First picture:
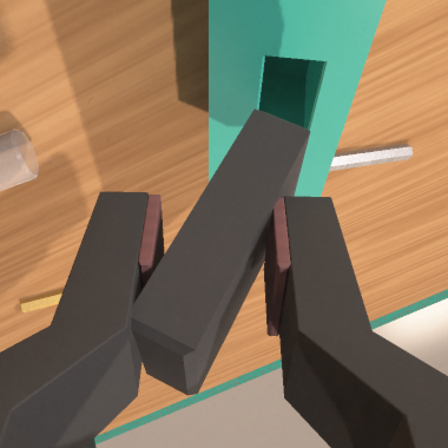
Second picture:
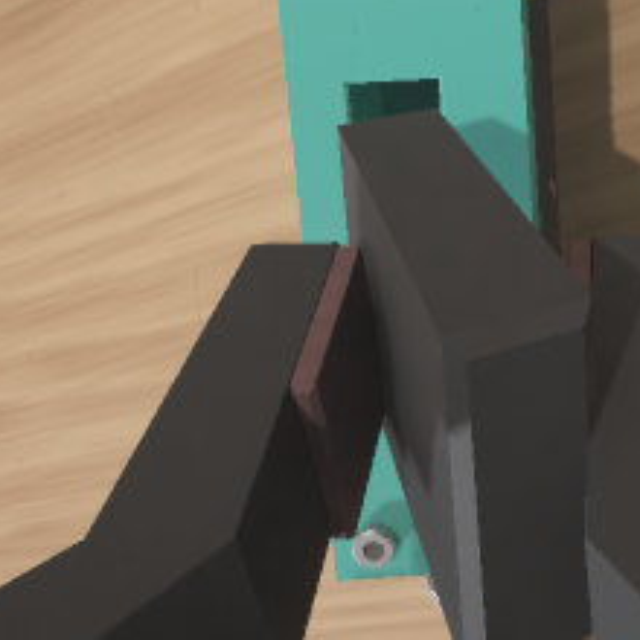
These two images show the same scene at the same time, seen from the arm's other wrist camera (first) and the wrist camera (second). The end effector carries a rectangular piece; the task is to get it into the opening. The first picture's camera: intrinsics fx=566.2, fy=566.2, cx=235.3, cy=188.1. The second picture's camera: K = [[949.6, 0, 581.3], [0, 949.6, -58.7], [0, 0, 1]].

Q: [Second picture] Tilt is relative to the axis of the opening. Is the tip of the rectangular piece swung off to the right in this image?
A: No.
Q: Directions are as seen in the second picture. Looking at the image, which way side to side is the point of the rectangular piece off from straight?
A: Left
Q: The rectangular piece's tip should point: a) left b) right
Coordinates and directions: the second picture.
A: b
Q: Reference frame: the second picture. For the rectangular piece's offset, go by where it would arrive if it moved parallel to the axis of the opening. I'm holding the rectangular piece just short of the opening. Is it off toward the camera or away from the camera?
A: It's off toward the camera.
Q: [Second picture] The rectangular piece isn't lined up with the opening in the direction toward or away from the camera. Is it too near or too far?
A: Too near
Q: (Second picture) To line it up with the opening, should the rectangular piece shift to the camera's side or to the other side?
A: the other side
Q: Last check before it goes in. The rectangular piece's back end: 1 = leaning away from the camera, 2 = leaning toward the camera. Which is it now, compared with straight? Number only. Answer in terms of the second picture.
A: 2
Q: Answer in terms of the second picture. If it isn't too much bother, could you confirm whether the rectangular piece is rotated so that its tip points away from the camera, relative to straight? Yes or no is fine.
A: Yes
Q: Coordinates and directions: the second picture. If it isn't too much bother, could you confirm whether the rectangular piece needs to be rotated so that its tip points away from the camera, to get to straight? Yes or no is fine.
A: No
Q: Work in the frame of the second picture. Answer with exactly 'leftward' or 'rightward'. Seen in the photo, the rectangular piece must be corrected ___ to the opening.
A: leftward
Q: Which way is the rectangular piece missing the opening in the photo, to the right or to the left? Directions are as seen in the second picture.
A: It's missing it to the right.
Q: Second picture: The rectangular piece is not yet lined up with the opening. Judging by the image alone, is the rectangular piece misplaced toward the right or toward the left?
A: Toward the right
